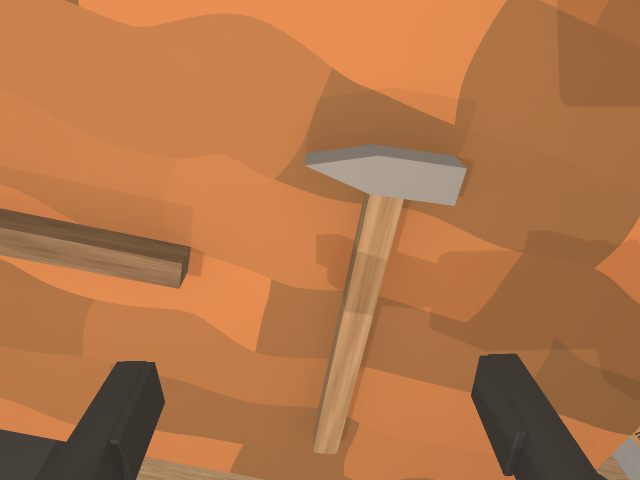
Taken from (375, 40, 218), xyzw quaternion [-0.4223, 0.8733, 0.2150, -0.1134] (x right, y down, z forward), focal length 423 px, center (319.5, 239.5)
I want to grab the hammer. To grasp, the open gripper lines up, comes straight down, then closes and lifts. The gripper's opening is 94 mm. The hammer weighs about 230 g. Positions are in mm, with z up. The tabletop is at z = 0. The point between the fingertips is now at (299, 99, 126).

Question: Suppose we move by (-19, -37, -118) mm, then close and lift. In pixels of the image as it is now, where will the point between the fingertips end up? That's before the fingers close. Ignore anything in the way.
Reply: (390, 200)

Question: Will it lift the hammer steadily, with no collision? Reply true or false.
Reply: true

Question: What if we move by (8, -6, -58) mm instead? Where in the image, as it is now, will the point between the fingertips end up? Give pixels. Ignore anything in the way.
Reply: (316, 252)

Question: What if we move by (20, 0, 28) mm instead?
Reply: (265, 425)

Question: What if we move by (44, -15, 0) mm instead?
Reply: (256, 253)

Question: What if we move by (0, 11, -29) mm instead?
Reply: (293, 332)

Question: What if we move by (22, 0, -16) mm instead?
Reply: (273, 299)

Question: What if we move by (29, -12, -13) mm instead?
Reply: (287, 269)

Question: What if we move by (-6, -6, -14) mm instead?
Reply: (343, 347)
